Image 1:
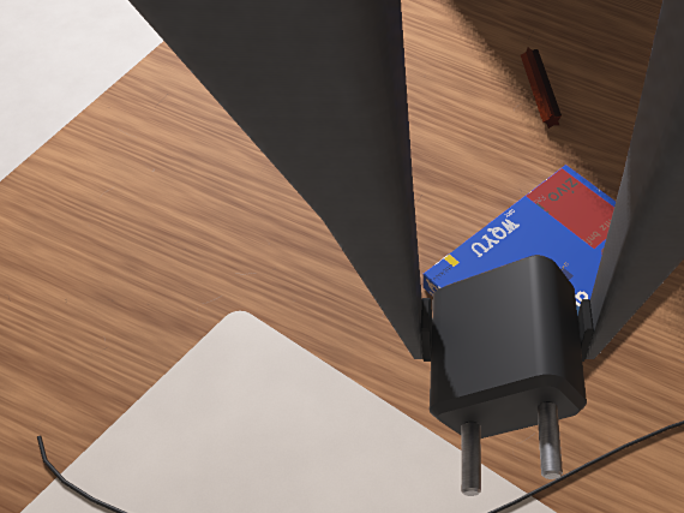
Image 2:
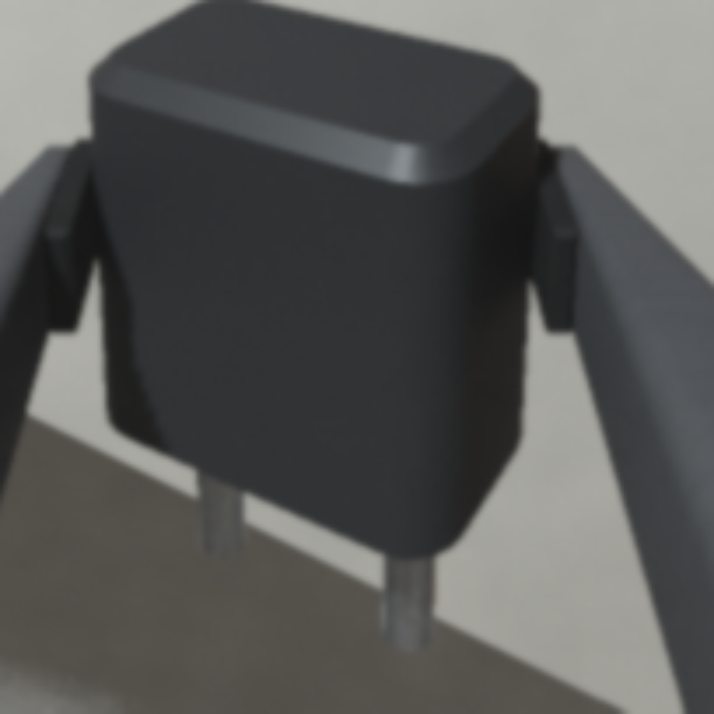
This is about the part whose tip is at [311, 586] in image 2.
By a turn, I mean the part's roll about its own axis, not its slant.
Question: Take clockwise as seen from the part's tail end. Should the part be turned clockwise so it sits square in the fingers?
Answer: No
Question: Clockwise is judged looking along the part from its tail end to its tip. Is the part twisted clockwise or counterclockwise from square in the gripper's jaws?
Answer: Clockwise
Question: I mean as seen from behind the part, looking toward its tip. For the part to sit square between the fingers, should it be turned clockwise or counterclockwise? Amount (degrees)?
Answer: Counterclockwise, 31 deg
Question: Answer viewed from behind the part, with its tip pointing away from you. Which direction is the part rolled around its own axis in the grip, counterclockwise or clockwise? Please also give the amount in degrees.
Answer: Clockwise, 31 deg
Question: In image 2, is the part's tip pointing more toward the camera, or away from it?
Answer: Away
